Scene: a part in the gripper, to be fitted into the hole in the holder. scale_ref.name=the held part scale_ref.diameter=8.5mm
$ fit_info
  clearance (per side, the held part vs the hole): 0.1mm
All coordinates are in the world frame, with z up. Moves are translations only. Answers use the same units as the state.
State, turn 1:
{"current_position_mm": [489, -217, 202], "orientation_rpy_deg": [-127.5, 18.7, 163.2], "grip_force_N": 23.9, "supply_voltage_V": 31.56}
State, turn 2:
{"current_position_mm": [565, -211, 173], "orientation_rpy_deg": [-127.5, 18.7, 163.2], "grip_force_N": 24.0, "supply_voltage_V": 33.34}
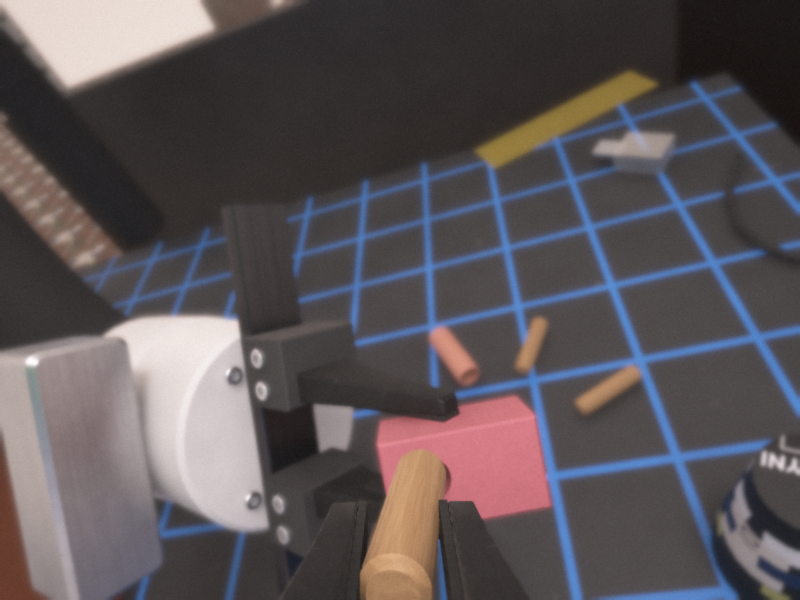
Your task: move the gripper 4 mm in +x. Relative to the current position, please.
[4, 0, 0]
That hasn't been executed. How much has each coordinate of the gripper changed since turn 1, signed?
[76, 6, -29]
